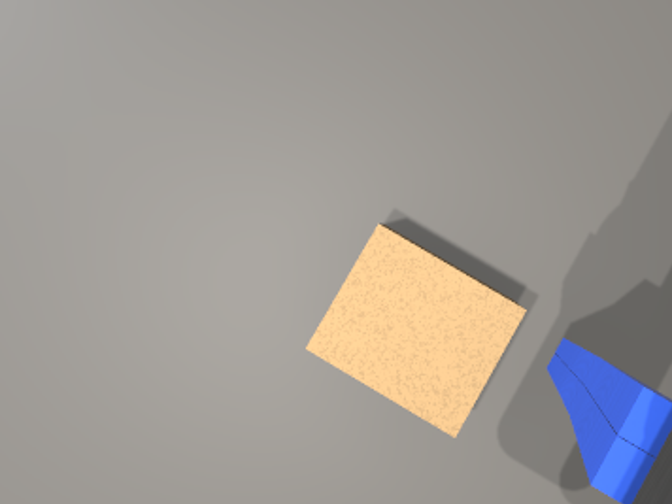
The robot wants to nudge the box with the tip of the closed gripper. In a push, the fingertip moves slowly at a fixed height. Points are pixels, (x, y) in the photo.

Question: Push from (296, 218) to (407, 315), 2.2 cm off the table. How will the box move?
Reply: It slides along with almost no turn.
